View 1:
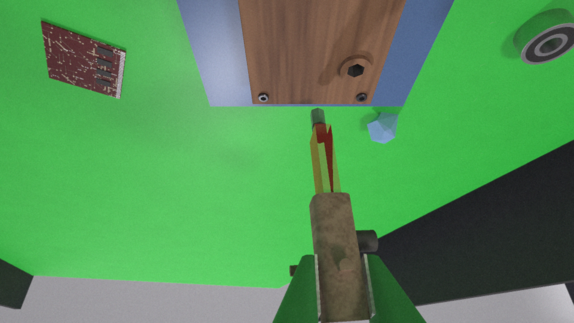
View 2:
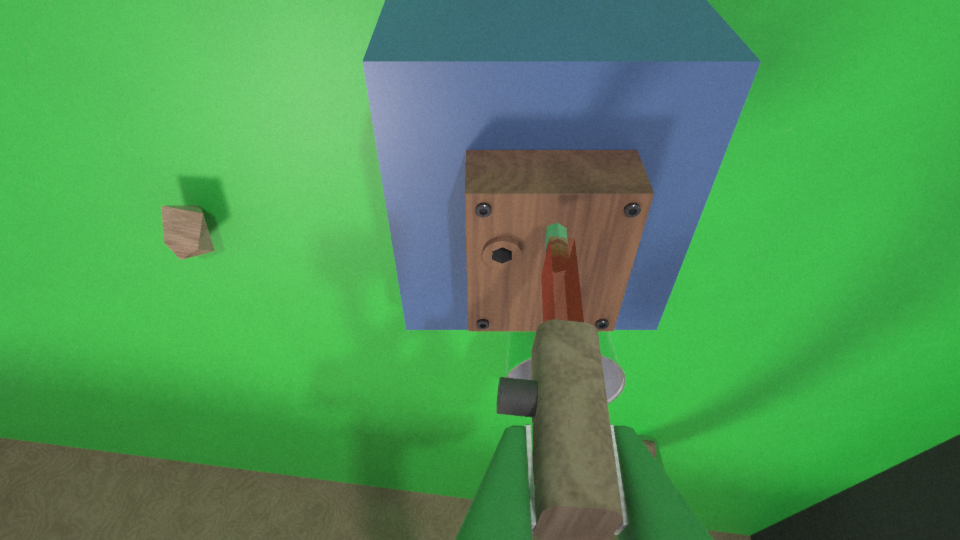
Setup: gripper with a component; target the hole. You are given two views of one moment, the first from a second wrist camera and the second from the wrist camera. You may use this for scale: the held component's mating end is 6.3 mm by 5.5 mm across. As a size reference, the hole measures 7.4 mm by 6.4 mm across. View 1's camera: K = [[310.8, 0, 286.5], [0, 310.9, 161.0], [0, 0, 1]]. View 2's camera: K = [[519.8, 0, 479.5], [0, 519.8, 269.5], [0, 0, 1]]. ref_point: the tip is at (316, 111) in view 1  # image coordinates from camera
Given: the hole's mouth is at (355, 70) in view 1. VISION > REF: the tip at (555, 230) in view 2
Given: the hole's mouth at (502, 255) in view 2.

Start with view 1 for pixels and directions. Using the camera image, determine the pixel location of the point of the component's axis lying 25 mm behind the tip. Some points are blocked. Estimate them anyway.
(323, 162)
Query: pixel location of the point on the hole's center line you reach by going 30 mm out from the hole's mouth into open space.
(365, 131)
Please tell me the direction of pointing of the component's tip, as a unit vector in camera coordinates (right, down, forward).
[-0.06, -0.88, 0.48]
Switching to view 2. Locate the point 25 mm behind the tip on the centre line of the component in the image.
(560, 292)
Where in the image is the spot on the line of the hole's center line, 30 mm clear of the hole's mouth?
(505, 329)
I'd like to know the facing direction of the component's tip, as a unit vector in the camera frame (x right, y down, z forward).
[0.06, -0.68, 0.73]
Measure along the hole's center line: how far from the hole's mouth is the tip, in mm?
7.3 mm
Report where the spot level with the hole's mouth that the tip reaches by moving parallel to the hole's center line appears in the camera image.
(553, 214)
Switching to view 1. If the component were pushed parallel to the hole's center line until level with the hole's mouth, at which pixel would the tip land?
(316, 99)
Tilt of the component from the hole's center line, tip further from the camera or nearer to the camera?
nearer
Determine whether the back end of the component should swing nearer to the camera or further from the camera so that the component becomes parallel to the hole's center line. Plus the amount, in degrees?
2.9 deg nearer
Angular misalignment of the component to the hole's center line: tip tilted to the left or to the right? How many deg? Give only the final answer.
3.0 deg left
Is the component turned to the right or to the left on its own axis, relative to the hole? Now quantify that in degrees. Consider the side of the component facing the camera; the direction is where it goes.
5.0 deg right
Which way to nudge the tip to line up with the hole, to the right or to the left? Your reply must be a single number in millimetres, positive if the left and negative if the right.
-17.8
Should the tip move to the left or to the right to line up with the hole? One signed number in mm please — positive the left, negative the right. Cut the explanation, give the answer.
-17.8
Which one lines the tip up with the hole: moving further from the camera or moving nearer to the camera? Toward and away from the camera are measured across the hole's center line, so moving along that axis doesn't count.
nearer
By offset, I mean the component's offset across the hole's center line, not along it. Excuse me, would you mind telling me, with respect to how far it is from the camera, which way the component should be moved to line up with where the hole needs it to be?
Nearer the camera
